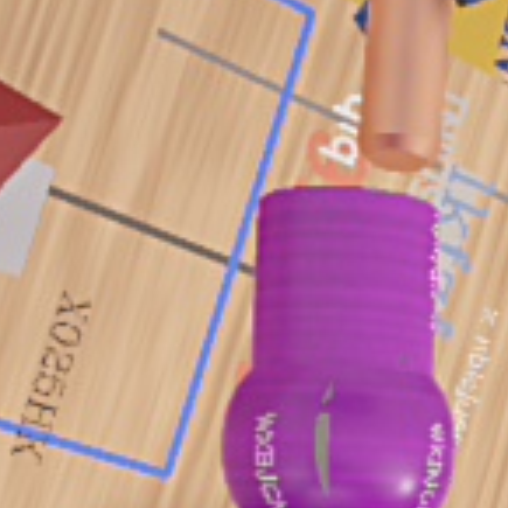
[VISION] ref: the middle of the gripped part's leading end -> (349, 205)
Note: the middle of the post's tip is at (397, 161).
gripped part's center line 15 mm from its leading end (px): (342, 363)
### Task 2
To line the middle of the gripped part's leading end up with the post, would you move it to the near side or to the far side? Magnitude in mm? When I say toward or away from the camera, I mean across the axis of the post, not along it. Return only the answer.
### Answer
far side, 10.2 mm
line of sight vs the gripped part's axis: 78°
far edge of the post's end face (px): (396, 172)
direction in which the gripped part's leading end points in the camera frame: [0.03, -1.00, 0.06]
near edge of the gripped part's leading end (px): (350, 184)
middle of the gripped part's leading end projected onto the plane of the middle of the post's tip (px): (356, 116)
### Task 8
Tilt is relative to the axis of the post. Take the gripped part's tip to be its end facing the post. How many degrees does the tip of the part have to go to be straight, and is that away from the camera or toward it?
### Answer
8°, away from the camera
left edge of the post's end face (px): (367, 158)
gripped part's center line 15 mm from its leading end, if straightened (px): (336, 358)
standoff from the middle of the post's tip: 9.0 mm
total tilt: 8°
